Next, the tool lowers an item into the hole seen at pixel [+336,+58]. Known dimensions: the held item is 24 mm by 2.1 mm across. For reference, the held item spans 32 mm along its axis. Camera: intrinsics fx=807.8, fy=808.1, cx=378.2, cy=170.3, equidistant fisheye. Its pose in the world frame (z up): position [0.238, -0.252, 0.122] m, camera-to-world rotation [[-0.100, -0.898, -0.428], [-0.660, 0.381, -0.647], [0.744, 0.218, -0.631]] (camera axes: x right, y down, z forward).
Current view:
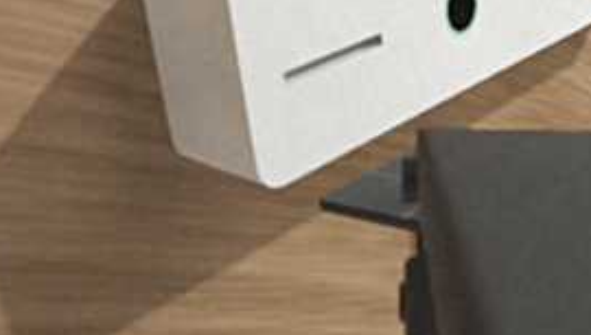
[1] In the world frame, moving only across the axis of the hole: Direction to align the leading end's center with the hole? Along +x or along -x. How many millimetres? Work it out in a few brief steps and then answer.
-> Move down in the image ≈ -18.3 mm, along [-0.87, 0.49, 0.00]
Move farther from the camera ≈ -3.9 mm, along [-0.49, -0.87, 0.00]
x: -18.3 × -0.87 + -3.9 × -0.49 = 17.8 mm
Answer: +x, 17.8 mm
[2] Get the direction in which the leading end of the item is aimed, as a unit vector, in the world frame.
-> [-0.13, -0.04, -0.99]
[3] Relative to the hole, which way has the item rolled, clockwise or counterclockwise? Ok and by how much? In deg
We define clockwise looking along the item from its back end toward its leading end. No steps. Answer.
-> Clockwise, 1 deg
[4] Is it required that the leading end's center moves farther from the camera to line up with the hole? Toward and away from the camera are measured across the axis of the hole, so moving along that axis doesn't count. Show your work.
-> Leading end at (371, 176), hole at (336, 58)
Gap along the axis ≈ 10.7 mm
Pushed straight in, it lands at (326, 163)
Its miss has a component of 15.3 px farther from the camera
Scale that way ≈ 3.95 px/mm
Offset = 15.3 / 3.95 = 3.9 mm
Answer: No
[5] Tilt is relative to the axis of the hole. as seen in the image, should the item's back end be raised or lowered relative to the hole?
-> it should be lowered.
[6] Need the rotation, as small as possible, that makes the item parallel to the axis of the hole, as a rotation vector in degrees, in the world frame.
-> [2, -7, 0]
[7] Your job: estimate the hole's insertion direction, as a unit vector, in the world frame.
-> [0.00, 0.00, -1.00]
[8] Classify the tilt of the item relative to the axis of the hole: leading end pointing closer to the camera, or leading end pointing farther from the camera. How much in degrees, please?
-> Farther, 6 deg
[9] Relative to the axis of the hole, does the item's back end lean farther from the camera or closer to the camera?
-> Closer
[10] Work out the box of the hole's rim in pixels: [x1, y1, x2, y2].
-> [283, 32, 383, 87]
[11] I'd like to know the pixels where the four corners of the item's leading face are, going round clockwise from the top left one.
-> (317, 198), (417, 146), (419, 157), (320, 210)
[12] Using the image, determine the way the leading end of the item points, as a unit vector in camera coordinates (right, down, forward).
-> [-0.70, -0.12, 0.70]
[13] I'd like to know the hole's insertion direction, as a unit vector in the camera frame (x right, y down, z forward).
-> [-0.74, -0.22, 0.63]
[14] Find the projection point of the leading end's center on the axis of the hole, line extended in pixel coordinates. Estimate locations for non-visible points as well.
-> (382, 66)
